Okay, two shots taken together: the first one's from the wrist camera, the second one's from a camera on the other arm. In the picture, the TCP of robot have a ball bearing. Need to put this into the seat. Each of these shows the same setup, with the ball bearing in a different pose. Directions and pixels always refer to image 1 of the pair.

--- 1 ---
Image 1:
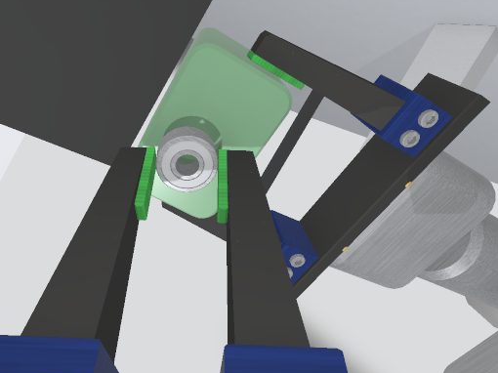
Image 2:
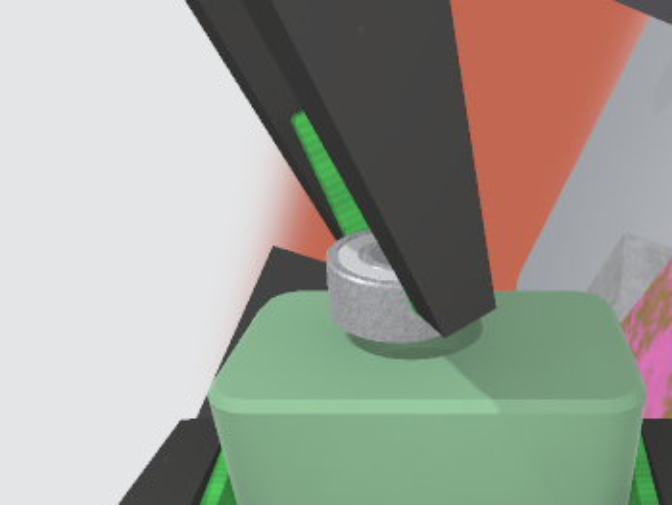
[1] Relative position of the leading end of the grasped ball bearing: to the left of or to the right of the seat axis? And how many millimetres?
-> 1.2 mm left

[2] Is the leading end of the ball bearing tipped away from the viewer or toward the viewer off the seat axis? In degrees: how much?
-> 3 degrees away

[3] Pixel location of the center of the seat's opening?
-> [192, 144]

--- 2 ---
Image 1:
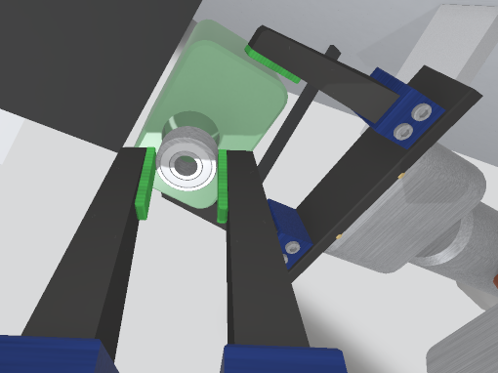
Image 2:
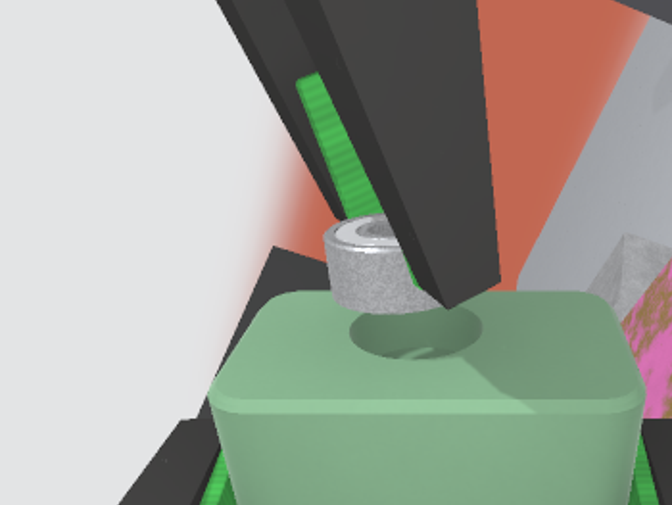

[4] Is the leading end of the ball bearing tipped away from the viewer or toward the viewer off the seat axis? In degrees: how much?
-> 1 degree toward

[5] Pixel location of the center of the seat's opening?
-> [190, 138]

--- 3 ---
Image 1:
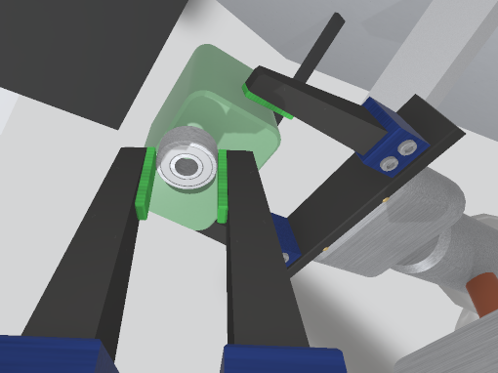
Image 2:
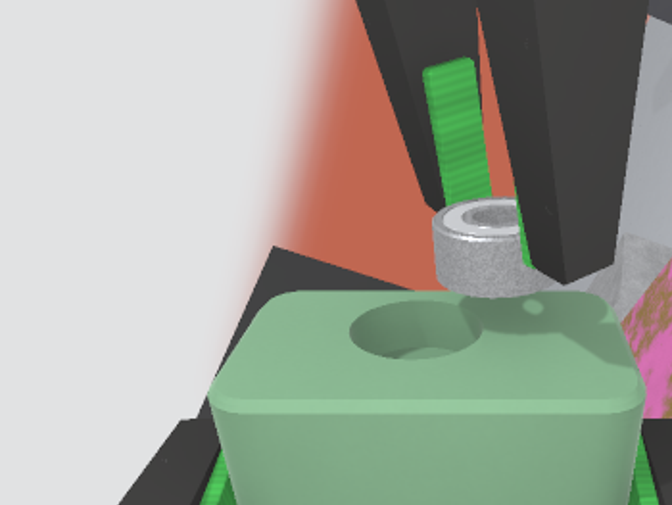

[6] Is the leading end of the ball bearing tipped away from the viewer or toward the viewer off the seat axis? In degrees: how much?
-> 3 degrees toward

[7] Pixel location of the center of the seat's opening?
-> [188, 173]

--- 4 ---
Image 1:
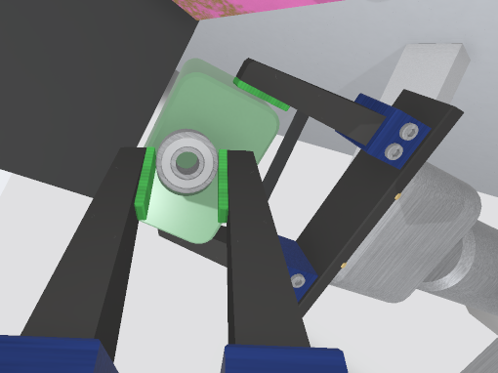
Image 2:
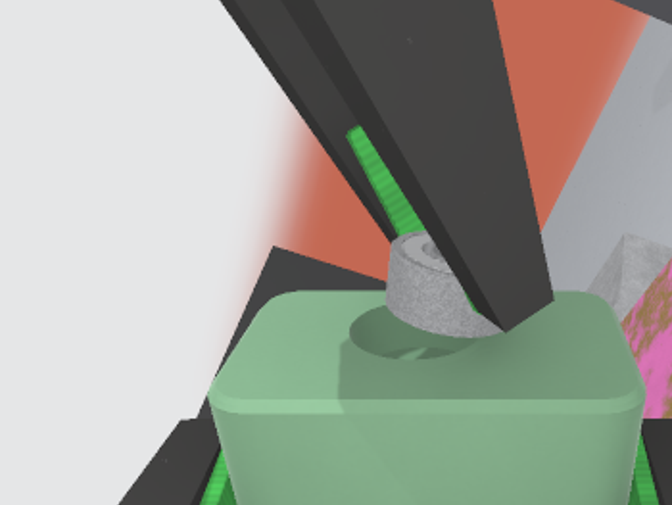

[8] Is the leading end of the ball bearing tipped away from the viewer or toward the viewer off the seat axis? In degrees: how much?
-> 10 degrees away

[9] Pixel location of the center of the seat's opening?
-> [186, 170]

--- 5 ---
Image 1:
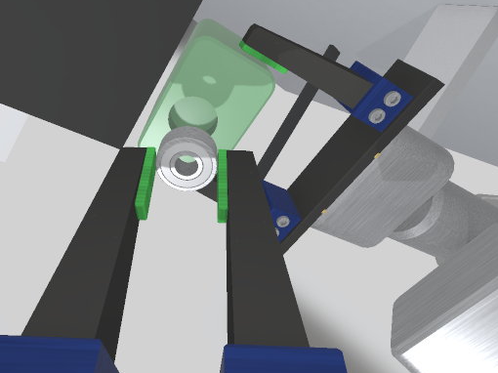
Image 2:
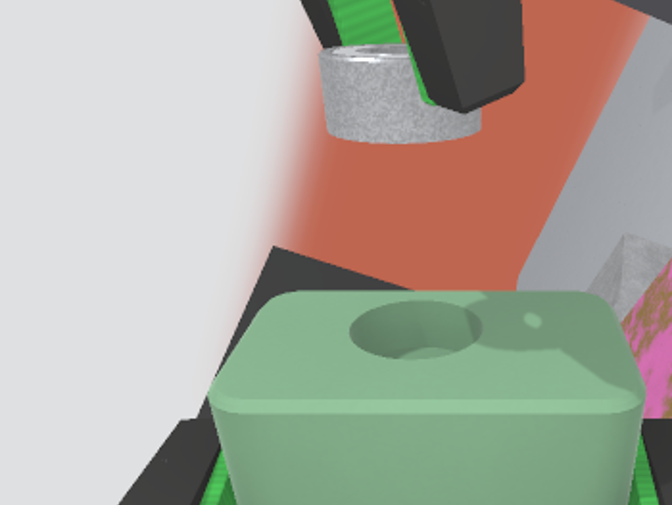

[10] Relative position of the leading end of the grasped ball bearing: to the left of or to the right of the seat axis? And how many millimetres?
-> 0.0 mm

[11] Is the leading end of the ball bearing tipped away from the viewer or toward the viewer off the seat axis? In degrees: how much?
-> 0 degrees

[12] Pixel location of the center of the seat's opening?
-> [192, 120]

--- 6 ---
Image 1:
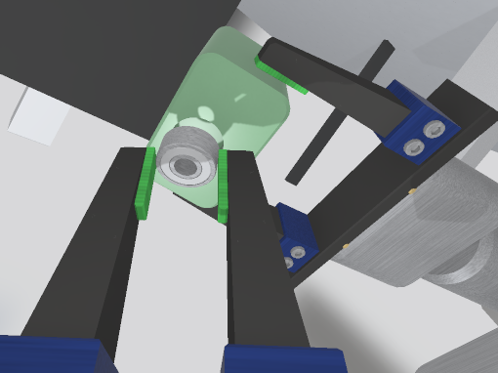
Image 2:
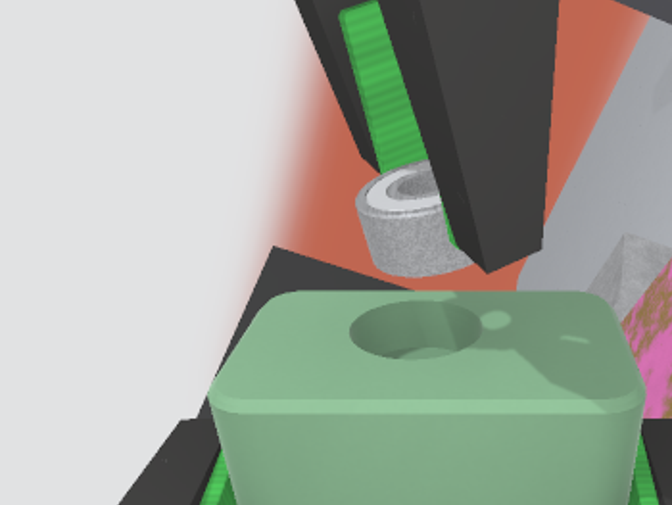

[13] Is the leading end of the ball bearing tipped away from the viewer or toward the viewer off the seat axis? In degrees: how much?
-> 11 degrees toward

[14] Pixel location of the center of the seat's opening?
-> [196, 142]
